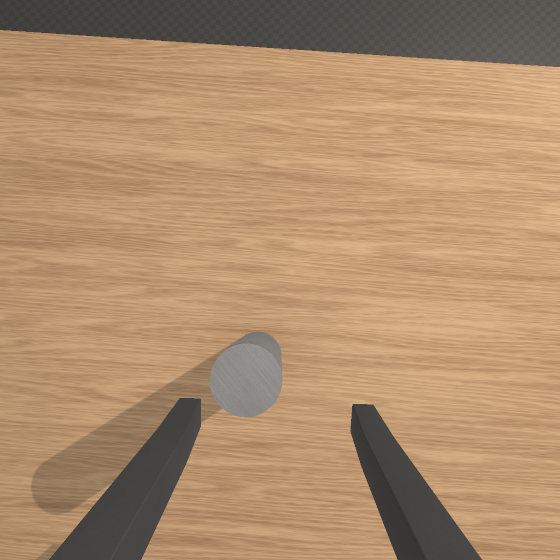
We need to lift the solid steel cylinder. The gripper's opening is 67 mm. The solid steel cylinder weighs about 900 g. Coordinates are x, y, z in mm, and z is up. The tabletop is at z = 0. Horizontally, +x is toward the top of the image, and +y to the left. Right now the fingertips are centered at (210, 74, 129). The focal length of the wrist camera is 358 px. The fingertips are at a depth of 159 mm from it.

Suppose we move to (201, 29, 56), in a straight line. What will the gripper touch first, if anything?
The solid steel cylinder

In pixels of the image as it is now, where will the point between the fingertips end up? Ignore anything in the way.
(347, 395)

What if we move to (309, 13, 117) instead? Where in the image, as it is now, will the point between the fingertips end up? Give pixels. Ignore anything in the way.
(398, 204)

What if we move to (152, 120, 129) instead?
(170, 551)
